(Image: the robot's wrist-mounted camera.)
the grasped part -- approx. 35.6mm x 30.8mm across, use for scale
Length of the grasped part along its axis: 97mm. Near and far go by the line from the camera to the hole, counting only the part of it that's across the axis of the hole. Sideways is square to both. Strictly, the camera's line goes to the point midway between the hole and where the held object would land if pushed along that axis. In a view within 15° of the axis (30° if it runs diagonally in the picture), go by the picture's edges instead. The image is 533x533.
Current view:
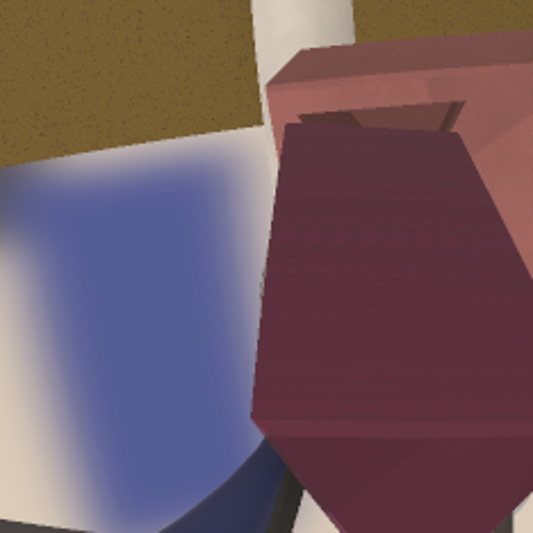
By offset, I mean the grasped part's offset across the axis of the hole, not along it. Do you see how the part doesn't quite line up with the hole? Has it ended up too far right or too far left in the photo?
It's ended up too far left.

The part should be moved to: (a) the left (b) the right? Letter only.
b

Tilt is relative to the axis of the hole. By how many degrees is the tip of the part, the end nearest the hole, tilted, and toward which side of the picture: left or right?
10.4° to the left

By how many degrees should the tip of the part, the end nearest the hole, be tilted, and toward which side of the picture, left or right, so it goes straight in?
10.4° to the right

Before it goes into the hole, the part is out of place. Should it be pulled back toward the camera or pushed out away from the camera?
Pulled back

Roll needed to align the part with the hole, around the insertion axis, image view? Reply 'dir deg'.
ccw 12.2

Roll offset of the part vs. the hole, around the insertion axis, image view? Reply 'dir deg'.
cw 12.2

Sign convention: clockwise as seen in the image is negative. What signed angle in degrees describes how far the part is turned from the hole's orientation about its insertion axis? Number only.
-12.2

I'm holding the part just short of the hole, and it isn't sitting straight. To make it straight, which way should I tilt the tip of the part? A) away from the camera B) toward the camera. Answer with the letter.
B
